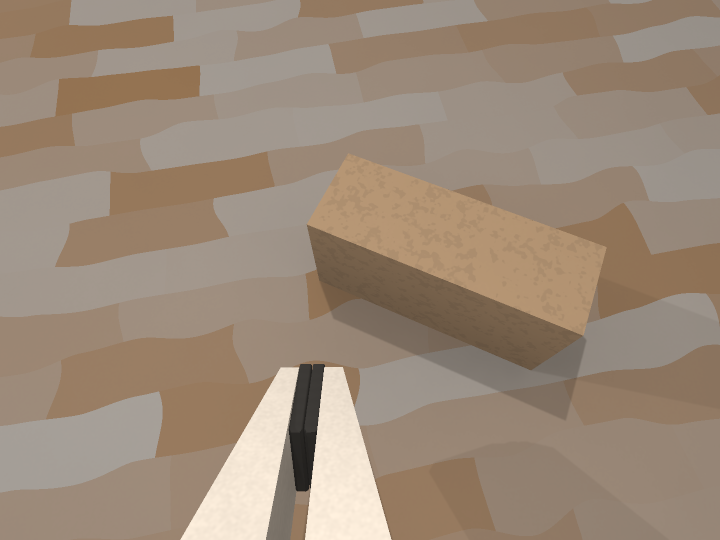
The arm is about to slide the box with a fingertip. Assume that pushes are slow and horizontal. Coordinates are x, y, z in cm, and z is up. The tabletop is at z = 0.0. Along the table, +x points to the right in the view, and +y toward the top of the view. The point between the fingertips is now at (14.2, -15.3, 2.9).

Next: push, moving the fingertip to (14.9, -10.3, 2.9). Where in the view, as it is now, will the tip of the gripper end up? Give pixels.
(350, 191)

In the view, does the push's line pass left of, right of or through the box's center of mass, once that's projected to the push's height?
Left of it

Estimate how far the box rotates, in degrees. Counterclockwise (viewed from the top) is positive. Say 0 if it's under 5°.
-28
